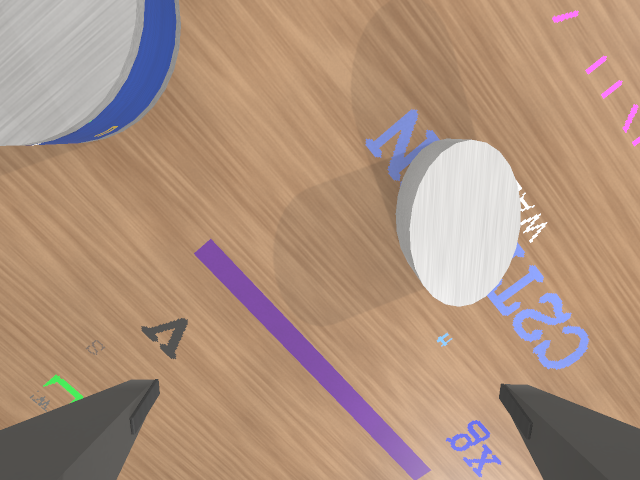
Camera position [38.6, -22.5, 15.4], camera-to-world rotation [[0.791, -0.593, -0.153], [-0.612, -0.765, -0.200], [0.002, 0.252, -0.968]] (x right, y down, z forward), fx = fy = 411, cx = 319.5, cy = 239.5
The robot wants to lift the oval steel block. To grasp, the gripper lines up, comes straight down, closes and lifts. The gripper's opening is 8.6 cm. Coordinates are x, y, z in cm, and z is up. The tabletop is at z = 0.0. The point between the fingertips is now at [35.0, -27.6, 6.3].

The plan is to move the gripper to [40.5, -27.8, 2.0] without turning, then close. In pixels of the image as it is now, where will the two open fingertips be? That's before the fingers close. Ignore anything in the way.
[333, 221] and [589, 225]

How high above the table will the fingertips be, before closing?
2.0 cm

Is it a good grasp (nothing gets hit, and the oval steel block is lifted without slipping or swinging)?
Yes.
